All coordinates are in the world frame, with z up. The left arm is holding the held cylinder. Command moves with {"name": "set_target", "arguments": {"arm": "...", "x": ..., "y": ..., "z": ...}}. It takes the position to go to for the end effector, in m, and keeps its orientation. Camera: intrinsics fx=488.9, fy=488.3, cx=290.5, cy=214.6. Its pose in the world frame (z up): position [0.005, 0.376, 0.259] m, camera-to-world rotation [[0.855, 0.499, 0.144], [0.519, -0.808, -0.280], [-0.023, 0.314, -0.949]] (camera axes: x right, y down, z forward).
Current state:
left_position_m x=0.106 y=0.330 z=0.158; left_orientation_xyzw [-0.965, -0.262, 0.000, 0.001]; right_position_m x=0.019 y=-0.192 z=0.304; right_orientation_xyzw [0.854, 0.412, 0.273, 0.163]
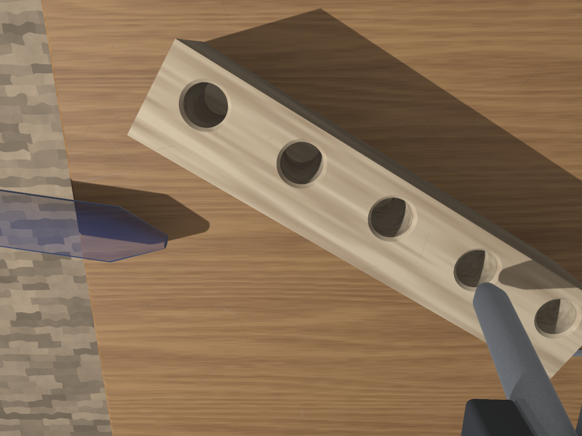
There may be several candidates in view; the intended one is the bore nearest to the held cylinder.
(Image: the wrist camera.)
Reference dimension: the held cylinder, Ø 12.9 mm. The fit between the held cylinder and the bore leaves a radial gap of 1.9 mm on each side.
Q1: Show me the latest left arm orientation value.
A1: [-0.965, -0.262, 0.000, 0.001]
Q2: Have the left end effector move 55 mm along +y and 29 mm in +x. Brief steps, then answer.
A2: Now at x=0.106 y=0.330 z=0.158
Move by x=0.029 y=0.055 z=0.000
x: 0.106 + 0.029 = 0.135
y: 0.330 + 0.055 = 0.385
z: 0.158 + 0.000 = 0.158
So: {"name": "set_target", "arguments": {"arm": "left", "x": 0.135, "y": 0.385, "z": 0.158}}
